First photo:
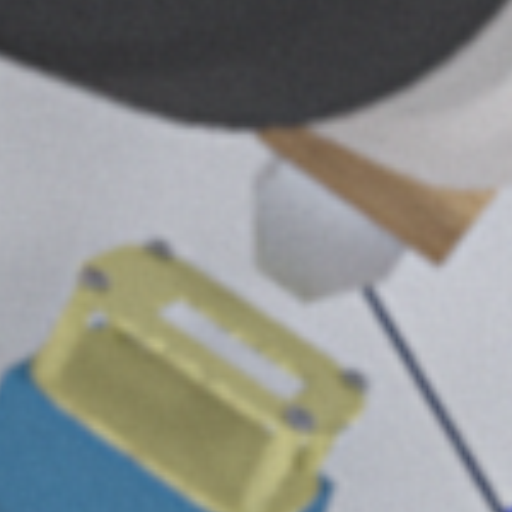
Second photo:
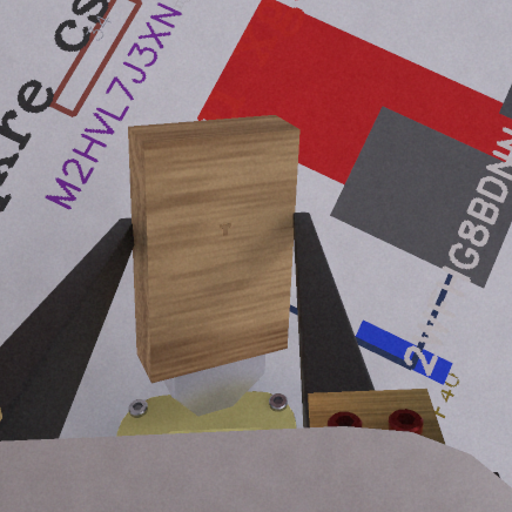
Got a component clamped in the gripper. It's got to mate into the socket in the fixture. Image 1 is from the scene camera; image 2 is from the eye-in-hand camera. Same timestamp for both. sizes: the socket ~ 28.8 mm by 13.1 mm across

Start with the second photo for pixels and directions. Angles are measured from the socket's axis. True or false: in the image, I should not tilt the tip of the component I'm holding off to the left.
True

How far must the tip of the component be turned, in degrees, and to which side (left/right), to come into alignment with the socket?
7 degrees, right

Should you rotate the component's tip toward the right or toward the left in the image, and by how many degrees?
Toward the right, 7°

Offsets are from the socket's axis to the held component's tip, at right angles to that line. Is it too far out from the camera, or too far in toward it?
Too far out from the camera, 7.4 mm.

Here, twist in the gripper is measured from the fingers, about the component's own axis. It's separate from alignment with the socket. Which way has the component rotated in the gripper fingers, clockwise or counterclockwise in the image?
Counterclockwise

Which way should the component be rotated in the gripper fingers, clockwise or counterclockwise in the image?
Clockwise

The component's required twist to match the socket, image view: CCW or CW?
CW

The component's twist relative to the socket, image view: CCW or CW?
CCW

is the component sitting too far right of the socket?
yes

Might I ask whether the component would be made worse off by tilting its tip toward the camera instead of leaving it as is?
Yes

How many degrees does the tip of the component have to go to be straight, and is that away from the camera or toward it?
15°, away from the camera
